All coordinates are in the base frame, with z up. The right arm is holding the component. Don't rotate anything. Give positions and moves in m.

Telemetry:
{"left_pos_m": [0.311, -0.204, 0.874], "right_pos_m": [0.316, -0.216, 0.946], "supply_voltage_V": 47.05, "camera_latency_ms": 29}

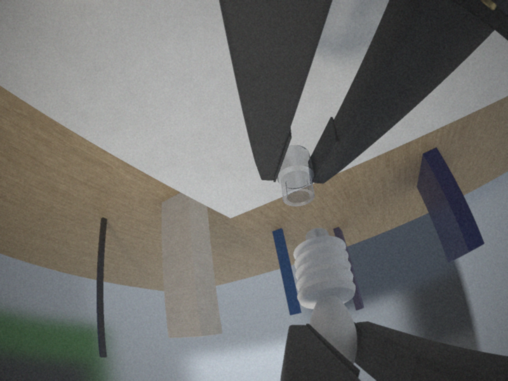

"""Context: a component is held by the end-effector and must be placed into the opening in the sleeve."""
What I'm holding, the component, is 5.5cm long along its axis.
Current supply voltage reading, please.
47.05 V

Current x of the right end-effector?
0.316 m
